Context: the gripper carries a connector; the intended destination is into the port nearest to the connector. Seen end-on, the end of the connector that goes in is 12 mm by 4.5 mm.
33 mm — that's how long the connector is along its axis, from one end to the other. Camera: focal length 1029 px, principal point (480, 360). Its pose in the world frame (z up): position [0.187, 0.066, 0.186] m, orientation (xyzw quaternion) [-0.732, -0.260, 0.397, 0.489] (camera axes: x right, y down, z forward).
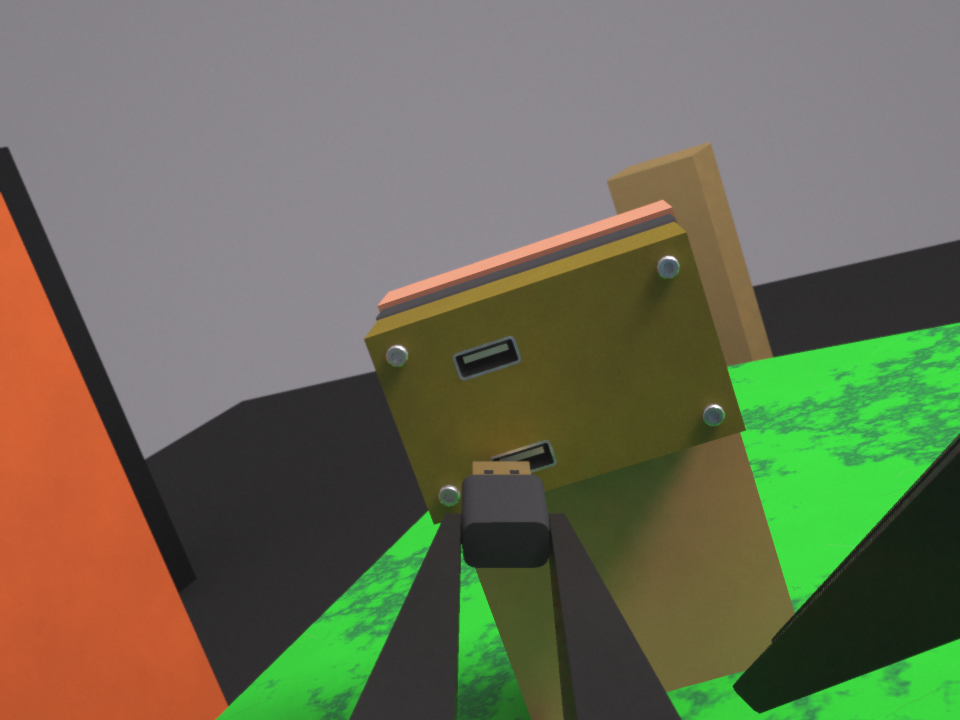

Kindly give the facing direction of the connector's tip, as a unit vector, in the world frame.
[-0.80, 0.59, 0.09]
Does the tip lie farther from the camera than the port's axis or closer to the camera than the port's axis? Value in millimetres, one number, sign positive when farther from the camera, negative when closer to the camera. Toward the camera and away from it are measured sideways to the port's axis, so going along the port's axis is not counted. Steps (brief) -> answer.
Tip at (500, 470), port at (523, 461)
Gap along the axis ≈ 1.9 mm
Pushed straight in, it lands at (500, 467)
Its miss has a component of 8.5 px farther from the camera
Scale that way ≈ 4.47 px/mm
Offset = 8.5 / 4.47 = 1.9 mm
=> 1.9
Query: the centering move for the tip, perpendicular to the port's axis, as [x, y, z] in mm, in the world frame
[3.1, 3.8, 0.0]
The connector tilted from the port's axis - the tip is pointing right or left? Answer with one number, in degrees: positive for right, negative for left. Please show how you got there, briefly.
Tip at (500, 470)
30 mm back along its center line: (505, 537)
If it were straight, that would be at (494, 527)
The difference has a component of 12.2 px right
At about 5.49 px/mm, that's 12.2 / 5.49 = 2.2 mm
Its back end leans asin(2.2 / 30) = 4° that way, so its tip points left
=> -4
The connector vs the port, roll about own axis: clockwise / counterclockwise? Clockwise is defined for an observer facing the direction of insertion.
clockwise
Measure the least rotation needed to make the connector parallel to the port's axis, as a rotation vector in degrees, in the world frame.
[-3, -4, -3]
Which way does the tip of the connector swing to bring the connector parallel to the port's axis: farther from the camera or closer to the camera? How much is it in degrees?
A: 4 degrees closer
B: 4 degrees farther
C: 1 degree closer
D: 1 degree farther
B
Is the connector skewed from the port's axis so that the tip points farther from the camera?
no
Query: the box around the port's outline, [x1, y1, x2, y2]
[491, 442, 554, 479]
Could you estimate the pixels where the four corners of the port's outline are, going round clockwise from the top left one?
(491, 459), (547, 442), (554, 463), (499, 479)
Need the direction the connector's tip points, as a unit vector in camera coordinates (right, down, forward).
[-0.01, -0.30, 0.95]
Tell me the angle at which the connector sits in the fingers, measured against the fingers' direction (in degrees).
6
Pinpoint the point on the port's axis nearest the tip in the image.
(522, 464)
